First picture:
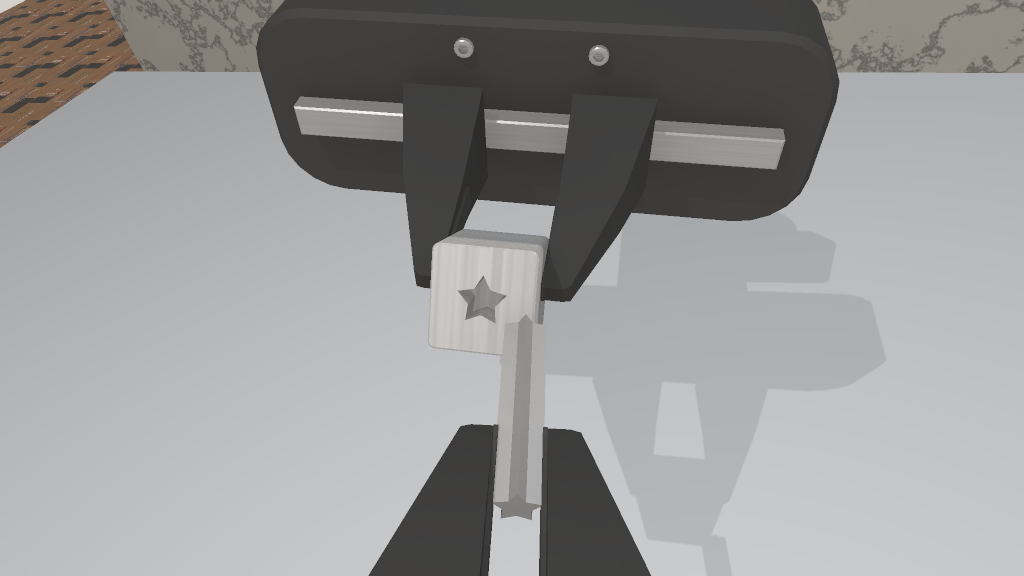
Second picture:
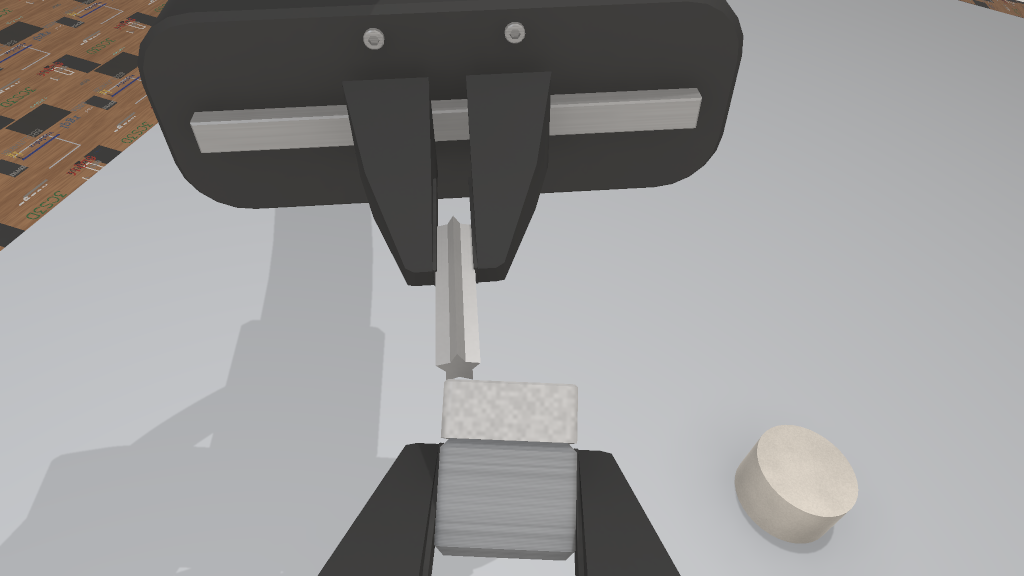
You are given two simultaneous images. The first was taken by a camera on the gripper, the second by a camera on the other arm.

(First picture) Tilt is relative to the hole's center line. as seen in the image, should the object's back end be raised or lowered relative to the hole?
it should be raised.
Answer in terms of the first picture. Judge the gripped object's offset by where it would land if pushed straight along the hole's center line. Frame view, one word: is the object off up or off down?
down
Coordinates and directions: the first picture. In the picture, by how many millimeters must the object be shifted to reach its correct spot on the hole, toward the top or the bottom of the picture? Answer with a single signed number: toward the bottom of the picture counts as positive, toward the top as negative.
-4.5 mm
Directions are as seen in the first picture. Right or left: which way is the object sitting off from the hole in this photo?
right
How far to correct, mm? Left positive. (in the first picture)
9.1 mm
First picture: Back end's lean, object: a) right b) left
a
